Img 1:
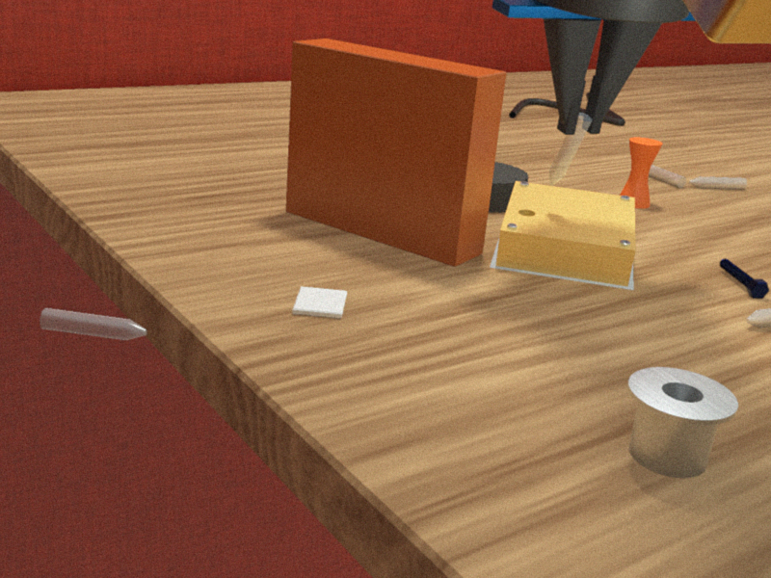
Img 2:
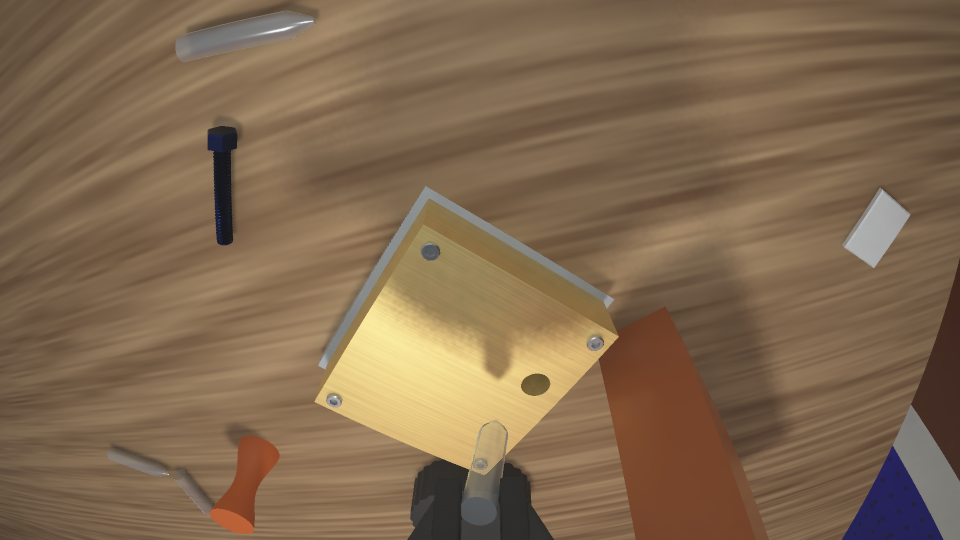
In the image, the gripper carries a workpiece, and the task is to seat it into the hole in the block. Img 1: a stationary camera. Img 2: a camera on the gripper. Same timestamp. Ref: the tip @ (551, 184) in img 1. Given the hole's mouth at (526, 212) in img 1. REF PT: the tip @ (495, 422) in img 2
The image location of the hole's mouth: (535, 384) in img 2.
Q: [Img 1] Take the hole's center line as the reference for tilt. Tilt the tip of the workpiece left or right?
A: Right

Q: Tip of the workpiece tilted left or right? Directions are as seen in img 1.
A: Left
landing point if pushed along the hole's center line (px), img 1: (547, 209)
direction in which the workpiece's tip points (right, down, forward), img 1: [-0.28, 0.73, 0.62]
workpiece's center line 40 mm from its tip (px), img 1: (581, 122)

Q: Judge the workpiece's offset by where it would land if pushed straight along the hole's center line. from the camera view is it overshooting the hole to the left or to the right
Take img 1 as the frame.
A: to the right

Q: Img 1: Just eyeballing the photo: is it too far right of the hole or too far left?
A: It's too far right.

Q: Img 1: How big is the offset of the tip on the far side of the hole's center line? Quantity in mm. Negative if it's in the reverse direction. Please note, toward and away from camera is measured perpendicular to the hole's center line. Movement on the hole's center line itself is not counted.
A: +8.6
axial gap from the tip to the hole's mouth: 14.9 mm
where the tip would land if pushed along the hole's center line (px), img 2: (493, 390)
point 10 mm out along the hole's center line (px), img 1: (529, 195)
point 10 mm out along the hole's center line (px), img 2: (539, 405)

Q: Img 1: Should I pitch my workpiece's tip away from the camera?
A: No.

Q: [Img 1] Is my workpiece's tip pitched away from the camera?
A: Yes.
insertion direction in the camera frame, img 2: [-0.02, -0.47, 0.88]
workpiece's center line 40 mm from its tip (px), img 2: (479, 502)

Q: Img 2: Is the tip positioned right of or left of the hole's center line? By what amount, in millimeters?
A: left, 13.7 mm

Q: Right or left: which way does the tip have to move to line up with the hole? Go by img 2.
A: right

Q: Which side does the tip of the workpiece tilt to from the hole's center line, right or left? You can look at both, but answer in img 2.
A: right

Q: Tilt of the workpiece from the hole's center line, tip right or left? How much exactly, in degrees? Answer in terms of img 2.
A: right, 6.1°
